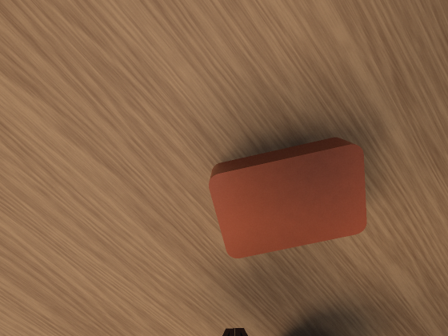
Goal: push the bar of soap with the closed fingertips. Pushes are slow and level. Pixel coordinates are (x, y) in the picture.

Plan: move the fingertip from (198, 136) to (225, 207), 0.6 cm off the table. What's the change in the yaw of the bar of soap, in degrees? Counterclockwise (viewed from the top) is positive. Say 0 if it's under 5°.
28
